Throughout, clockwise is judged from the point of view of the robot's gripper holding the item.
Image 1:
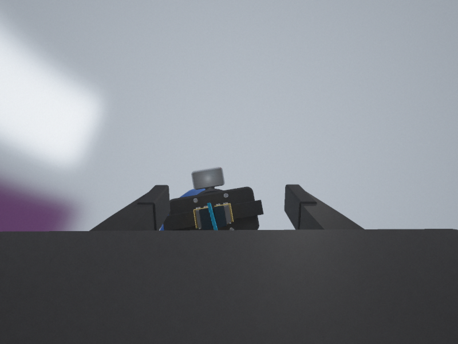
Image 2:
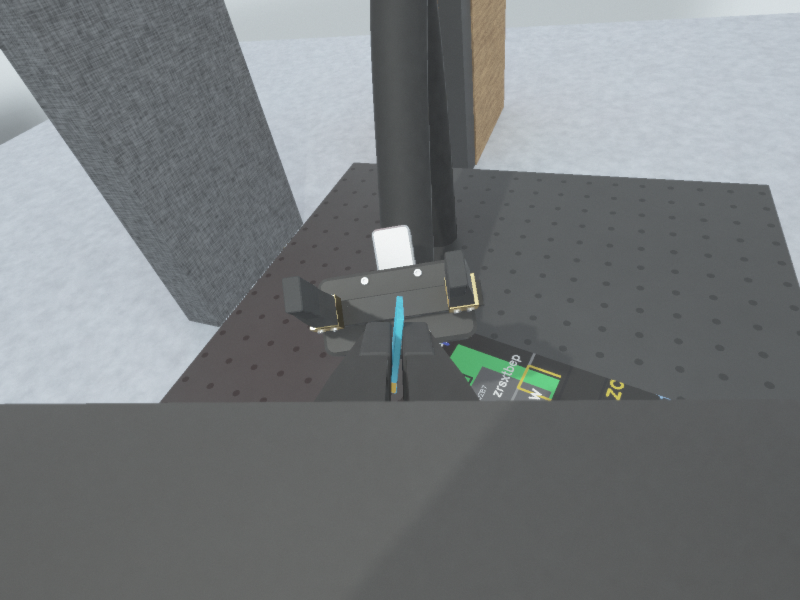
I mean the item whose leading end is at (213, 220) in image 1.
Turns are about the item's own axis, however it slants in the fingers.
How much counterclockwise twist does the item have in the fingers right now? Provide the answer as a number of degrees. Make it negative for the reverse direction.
-5.9

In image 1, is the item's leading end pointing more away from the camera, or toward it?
Toward
